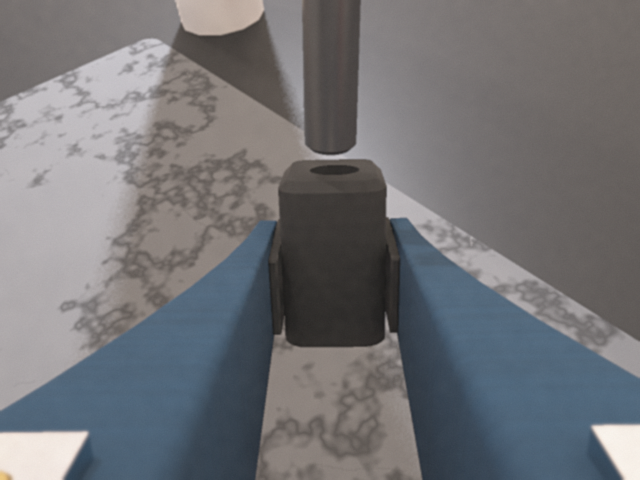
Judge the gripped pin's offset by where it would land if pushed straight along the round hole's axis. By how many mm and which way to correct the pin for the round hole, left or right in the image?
1 mm right
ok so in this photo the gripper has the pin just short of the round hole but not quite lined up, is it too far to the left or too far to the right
too far to the left
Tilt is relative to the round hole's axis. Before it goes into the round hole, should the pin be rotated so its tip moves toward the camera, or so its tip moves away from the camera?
It should be rotated so its tip moves toward the camera.
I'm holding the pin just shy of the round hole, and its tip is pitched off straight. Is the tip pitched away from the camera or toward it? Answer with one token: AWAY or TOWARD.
AWAY
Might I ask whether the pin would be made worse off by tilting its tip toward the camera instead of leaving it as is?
No
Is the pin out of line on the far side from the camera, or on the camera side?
On the camera side, 7 mm.
